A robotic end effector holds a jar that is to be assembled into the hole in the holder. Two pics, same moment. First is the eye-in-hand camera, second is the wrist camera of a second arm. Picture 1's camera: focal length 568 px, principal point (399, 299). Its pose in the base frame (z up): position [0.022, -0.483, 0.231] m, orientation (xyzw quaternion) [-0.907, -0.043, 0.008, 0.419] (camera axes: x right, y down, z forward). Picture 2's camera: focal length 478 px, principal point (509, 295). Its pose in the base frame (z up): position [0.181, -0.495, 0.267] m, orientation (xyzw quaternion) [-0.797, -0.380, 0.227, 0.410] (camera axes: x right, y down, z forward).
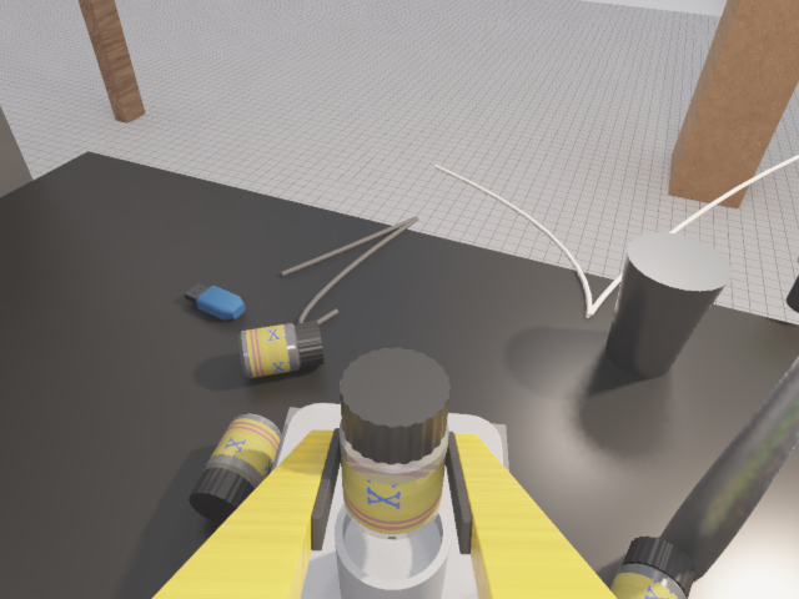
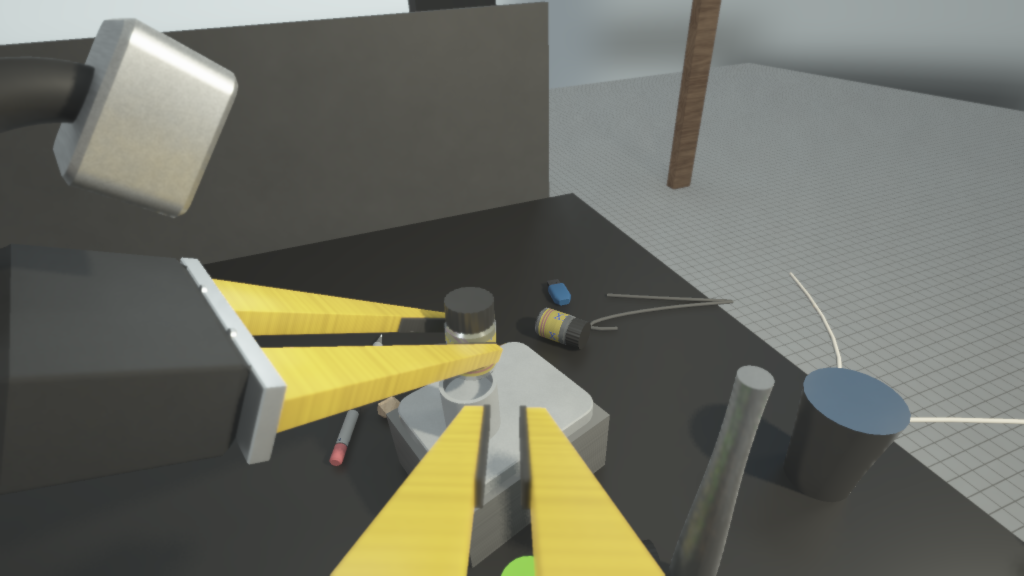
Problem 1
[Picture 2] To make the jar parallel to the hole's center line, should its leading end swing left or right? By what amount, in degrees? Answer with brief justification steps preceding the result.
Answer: Leading end at (472, 366)
30 mm back along its center line: (470, 319)
If it were straight, that would be at (466, 321)
The difference has a component of 3.5 px right
At about 2.05 px/mm, that's 3.5 / 2.05 = 1.7 mm
Its top leans asin(1.7 / 30) = 3° that way, so its leading end points left
Answer: Right, 3°
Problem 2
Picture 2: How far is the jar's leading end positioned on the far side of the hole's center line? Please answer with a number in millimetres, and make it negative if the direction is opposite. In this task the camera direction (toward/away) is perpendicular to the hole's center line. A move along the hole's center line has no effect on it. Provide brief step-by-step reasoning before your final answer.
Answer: Picture 2: leading end at (472, 366), hole at (467, 381)
Picture 1: leading end at (392, 498), hole at (392, 529)
Let g be the gap along the axis, d the offset away from picture 2's camera, and s the offset to the right in picture 2
s ≈ 3.4 mm
In picture 2 it looks 7.3 mm out along the axis: 0.72 g + 0.69 d - 0.01 s = 7.3
In picture 1 it looks -0.4 mm across the axis (right is positive): -0.85 d + 0.53 s = -0.4
Solving: g = 7.7 mm, d = 2.6 mm
Answer: +2.6
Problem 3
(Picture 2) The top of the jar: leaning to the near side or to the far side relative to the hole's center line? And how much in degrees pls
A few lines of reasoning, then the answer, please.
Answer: Leading end at (472, 366)
30 mm back along its center line: (470, 319)
If it were straight, that would be at (466, 321)
The difference has a component of 1.3 px to the far side
At about 1.22 px/mm, that's 1.3 / 1.22 = 1.1 mm
Its top leans asin(1.1 / 30) = 2° that way, so its leading end points to the near side
Answer: Far side, 2°
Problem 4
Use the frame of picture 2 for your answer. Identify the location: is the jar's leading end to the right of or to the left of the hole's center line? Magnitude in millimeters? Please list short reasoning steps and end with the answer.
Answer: Leading end at (472, 366), hole at (467, 381)
Gap along the axis ≈ 7.6 mm
Pushed straight in, it lands at (473, 377)
Its miss has a component of 6.5 px right
Scale that way ≈ 1.89 px/mm
Offset = 6.5 / 1.89 = 3.4 mm
Answer: Right, 3.4 mm
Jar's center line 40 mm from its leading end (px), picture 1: (395, 390)
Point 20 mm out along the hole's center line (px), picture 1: (394, 487)
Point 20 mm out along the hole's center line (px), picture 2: (464, 353)
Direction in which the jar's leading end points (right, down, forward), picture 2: [0.00, 0.85, 0.52]
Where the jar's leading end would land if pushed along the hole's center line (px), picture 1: (391, 514)
